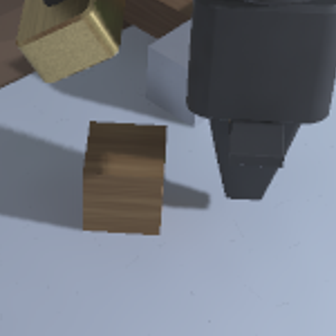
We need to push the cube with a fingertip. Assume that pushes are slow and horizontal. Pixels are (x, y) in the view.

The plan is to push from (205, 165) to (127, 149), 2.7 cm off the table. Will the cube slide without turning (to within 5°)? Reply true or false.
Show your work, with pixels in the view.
In the view, it goes mostly left.
The center of mass is at (124, 178). Projected to the push's height, it's at (125, 162).
The push's line passes above the center of mass.
Pushing left, above the center of mass, turns it counterclockwise.
Answer: false
